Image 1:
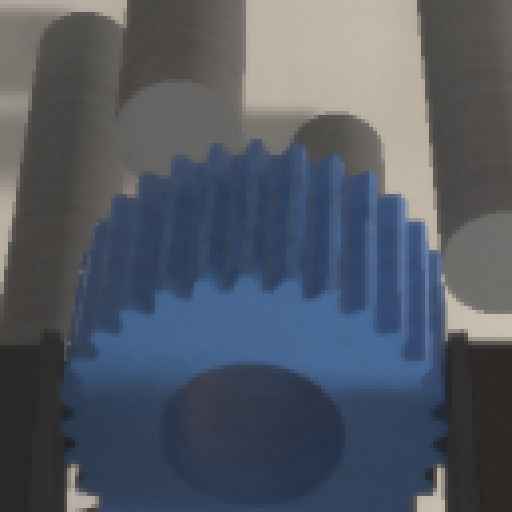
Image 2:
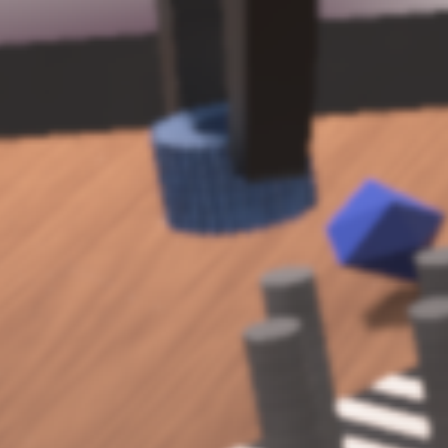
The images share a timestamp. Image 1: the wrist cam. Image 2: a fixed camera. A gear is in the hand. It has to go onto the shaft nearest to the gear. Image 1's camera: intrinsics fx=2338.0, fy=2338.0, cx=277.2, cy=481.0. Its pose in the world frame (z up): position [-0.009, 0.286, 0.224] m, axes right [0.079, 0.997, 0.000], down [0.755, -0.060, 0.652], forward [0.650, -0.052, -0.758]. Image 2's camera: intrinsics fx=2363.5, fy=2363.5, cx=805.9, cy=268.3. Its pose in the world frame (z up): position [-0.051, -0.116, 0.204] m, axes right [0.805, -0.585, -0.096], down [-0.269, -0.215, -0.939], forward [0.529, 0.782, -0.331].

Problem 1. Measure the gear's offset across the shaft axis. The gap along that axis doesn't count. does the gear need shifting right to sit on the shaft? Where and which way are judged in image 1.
no

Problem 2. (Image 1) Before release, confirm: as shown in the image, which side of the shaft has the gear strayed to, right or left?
Right
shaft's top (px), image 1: (178, 137)
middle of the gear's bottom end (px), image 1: (262, 295)
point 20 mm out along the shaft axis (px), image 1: (170, 282)
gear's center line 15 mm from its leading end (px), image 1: (253, 422)
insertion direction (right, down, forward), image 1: [0.00, -0.65, 0.76]
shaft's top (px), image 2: (271, 328)
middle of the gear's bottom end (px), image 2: (242, 210)
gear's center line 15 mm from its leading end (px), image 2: (229, 131)
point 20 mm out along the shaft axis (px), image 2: (251, 223)
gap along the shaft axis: 20.6 mm
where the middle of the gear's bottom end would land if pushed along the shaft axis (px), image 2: (262, 318)
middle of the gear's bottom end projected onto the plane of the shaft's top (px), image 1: (263, 145)

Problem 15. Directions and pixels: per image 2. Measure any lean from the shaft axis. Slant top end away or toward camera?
away

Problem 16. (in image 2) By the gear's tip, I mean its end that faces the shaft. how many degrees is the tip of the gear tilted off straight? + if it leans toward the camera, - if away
-2.0°
